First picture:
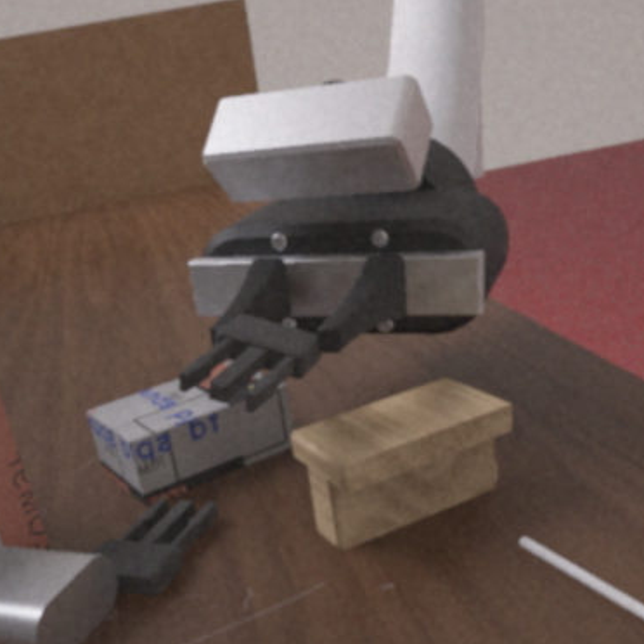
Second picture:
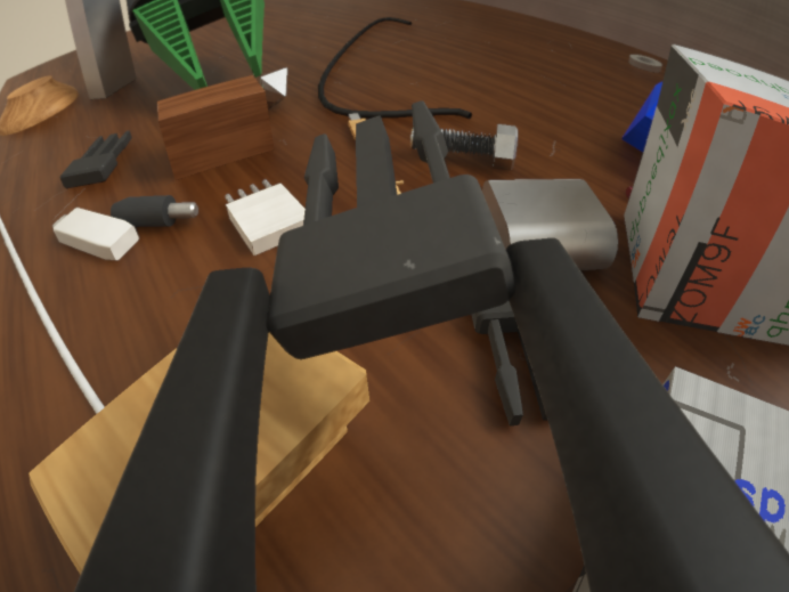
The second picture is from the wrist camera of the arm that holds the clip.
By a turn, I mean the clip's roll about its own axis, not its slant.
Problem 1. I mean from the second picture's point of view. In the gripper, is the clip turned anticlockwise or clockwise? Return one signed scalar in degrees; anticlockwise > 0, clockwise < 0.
15
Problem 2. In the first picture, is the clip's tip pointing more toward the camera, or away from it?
toward
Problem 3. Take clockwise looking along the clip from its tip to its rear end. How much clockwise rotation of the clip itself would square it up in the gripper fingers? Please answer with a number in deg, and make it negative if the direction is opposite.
-15
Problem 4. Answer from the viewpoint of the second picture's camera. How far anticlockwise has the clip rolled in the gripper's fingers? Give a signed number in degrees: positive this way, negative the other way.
15
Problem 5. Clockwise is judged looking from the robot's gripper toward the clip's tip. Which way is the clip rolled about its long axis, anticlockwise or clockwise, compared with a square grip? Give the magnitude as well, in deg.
anticlockwise, 15°
